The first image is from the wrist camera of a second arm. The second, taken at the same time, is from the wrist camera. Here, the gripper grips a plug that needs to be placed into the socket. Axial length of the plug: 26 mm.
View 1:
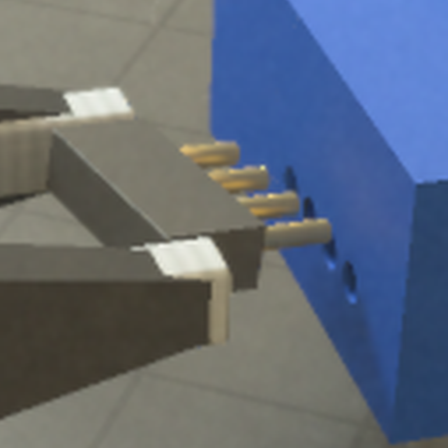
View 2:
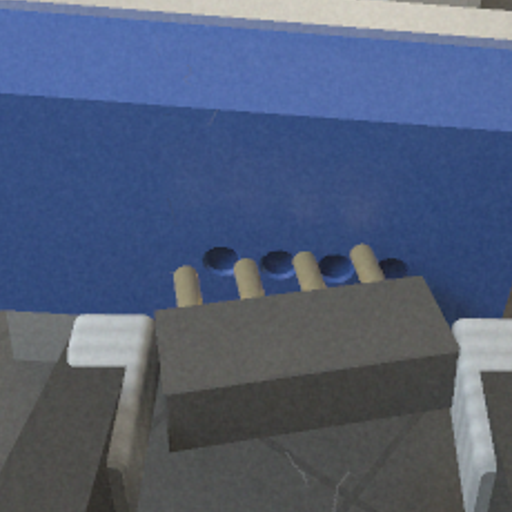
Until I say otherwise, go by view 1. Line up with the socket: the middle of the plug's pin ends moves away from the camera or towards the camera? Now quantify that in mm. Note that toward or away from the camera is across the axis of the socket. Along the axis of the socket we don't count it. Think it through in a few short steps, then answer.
View 1: leading end at (278, 191), socket at (319, 232)
View 2: leading end at (274, 264), socket at (307, 267)
Let g be the gap along the axis, d the offset away from view 1's camera, and s the offset downward in view 1
s ≈ -6.2 mm
In view 1 it looks 4.6 mm out along the axis: 0.95 g + 0.3 d = 4.6
In view 2 it looks -4.3 mm across the axis (right is positive): -0.87 d + 0.5 s = -4.3
Solving: g = 4.4 mm, d = 1.4 mm
=> towards, 1.4 mm

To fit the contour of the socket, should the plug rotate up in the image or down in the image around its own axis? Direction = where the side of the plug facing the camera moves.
down

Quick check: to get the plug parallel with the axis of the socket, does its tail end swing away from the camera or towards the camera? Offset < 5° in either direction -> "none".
away
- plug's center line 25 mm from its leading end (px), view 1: (111, 210)
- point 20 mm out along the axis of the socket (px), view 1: (174, 252)
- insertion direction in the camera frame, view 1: [0.97, -0.13, 0.18]
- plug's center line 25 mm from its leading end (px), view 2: (314, 393)
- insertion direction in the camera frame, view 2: [0.00, -0.61, 0.79]
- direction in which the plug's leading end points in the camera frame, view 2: [-0.21, -0.49, 0.85]
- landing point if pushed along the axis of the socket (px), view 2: (276, 242)
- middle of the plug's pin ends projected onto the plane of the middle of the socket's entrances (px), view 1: (310, 186)

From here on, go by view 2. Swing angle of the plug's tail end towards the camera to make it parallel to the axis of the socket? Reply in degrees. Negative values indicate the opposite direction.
-8

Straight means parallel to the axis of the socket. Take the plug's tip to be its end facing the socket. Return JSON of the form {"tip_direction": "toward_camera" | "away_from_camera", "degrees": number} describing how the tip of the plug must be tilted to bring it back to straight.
{"tip_direction": "toward_camera", "degrees": 8}
